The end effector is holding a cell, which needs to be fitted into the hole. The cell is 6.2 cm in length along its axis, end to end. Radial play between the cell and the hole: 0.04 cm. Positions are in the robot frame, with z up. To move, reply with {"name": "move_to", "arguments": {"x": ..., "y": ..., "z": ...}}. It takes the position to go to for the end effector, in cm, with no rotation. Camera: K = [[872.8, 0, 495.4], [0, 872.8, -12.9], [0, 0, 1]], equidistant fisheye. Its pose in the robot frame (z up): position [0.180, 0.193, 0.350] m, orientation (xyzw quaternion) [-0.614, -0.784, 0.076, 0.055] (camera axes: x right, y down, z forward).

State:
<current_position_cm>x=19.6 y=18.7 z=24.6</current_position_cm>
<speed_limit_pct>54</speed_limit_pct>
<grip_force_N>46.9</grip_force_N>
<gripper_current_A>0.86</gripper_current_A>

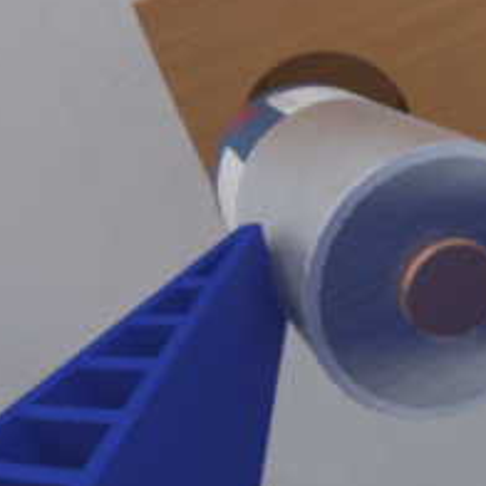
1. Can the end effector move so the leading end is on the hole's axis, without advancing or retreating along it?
{"name": "move_to", "arguments": {"x": 19.5, "y": 19.0, "z": 24.6}}
